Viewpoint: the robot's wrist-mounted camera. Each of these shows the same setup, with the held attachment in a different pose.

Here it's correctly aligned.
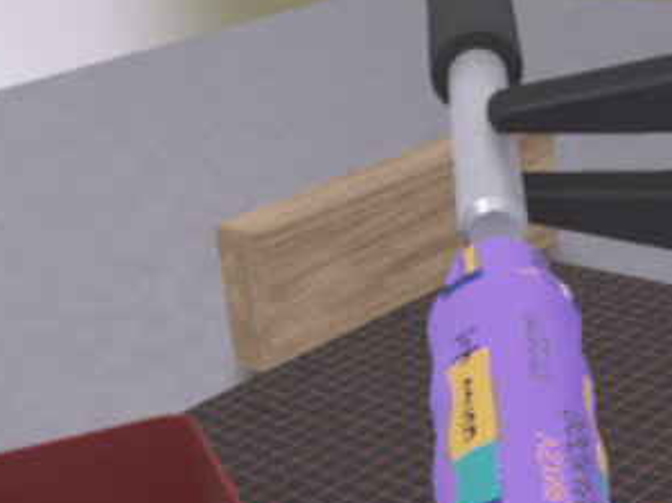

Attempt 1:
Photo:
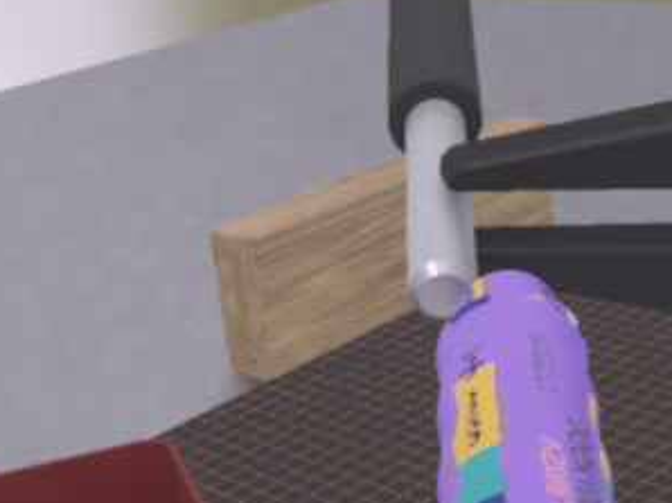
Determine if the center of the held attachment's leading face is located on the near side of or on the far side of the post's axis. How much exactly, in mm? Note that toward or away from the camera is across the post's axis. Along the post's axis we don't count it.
1.8 mm to the far side

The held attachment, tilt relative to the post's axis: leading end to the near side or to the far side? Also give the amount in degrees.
5.7 degrees to the far side
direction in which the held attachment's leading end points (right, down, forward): [0.06, -0.54, 0.84]

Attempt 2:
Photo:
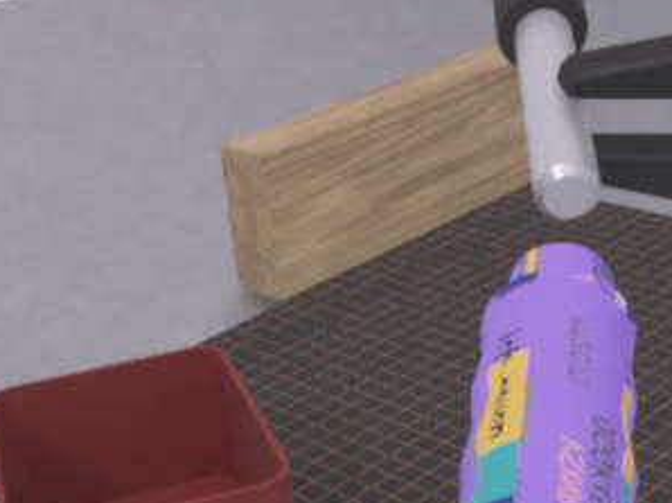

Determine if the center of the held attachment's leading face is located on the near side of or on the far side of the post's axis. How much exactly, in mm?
1.6 mm to the near side

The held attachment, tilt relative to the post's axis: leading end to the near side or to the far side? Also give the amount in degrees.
5.1 degrees to the far side
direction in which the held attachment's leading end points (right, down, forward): [0.17, -0.61, 0.77]

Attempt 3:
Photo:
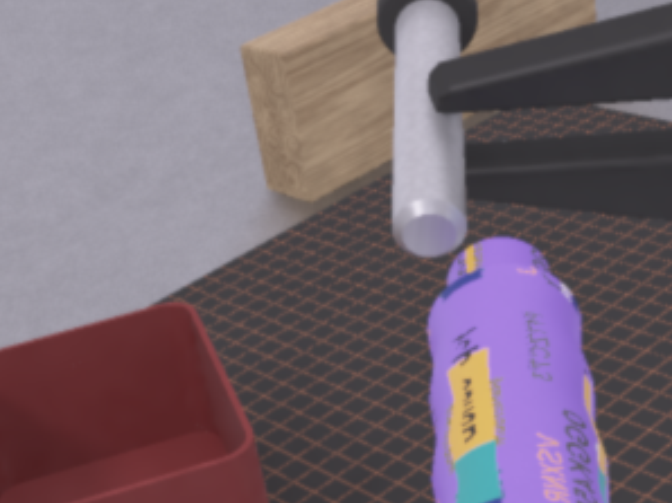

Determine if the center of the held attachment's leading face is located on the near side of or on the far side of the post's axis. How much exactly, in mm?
8.7 mm to the far side

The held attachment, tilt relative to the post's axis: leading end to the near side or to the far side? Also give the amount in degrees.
8.1 degrees to the far side
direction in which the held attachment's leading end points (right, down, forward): [0.04, -0.62, 0.78]

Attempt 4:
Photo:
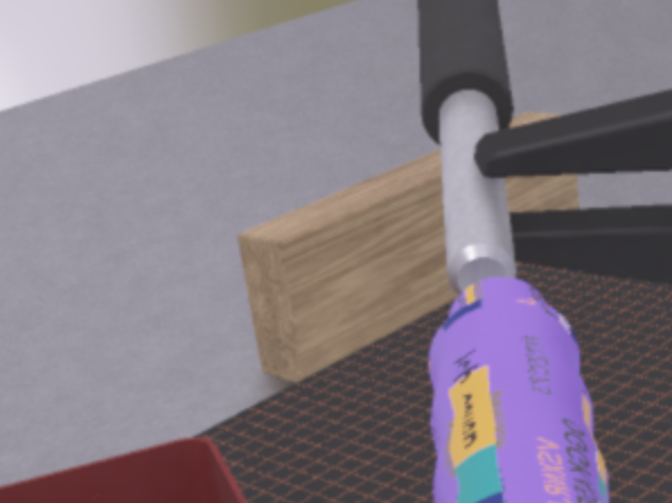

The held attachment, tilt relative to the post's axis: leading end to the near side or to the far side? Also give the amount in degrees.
6.6 degrees to the far side
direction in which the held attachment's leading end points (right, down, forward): [0.04, -0.53, 0.85]

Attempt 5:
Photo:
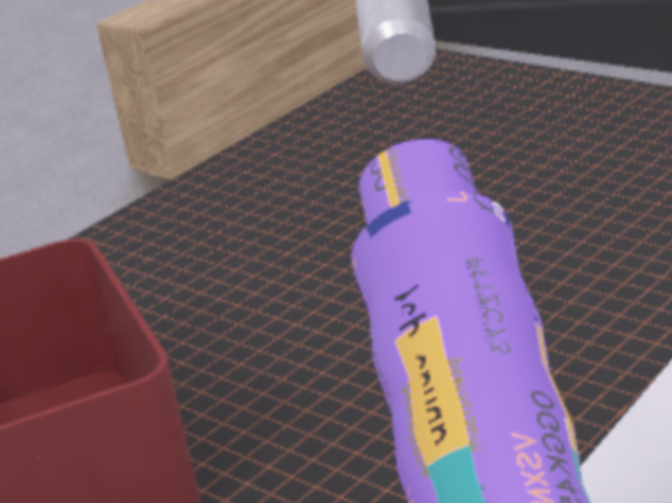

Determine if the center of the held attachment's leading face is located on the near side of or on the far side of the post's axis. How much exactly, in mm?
2.8 mm to the far side

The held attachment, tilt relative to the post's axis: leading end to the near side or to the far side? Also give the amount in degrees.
11.3 degrees to the near side
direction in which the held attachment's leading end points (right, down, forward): [-0.16, -0.83, 0.53]
